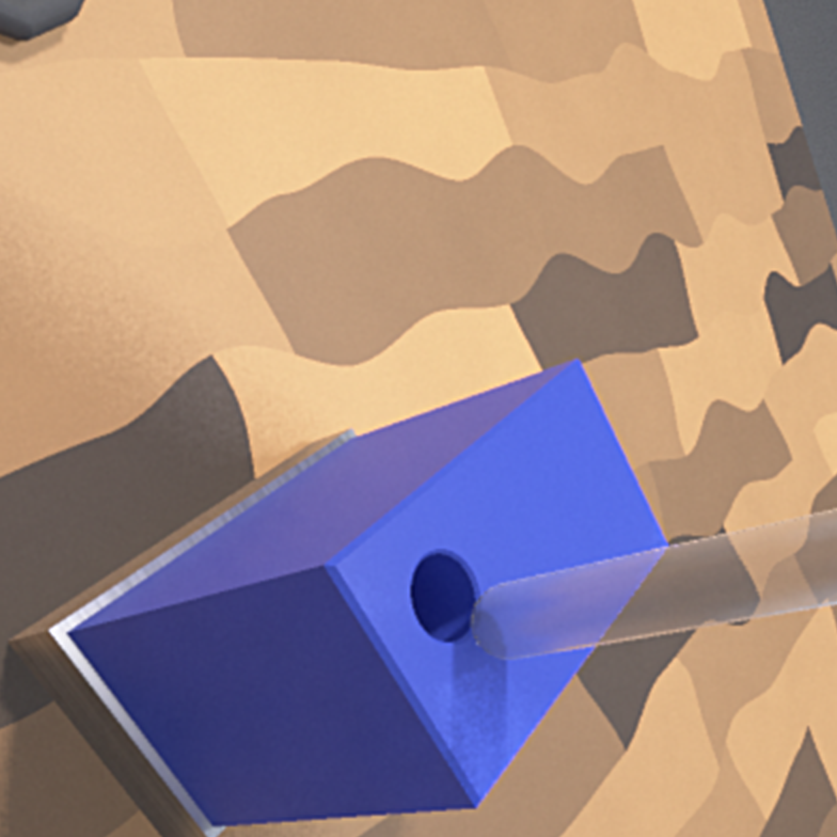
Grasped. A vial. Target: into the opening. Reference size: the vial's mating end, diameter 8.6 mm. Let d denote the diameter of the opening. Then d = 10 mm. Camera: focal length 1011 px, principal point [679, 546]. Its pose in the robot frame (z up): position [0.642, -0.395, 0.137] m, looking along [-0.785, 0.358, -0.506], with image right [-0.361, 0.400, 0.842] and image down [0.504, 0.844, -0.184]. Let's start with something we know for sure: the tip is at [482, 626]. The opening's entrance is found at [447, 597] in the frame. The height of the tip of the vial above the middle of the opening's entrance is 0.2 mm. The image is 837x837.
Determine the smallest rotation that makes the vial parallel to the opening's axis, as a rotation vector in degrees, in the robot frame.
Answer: [0, 0, 0]

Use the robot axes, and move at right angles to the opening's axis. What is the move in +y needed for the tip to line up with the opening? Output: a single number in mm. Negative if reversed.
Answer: -6

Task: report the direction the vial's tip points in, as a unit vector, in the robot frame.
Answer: [0.00, 0.00, -1.00]

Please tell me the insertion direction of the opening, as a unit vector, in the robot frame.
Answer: [0.00, 0.00, -1.00]

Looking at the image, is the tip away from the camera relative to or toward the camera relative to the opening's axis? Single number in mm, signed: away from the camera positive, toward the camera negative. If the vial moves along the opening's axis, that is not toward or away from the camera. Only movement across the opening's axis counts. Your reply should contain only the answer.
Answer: 4

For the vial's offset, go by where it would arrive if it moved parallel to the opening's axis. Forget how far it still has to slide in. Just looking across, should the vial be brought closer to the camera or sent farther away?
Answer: closer
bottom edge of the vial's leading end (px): [485, 643]
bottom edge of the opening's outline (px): [456, 641]
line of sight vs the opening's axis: 46 degrees
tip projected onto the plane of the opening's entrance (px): [481, 626]
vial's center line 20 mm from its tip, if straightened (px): [624, 599]
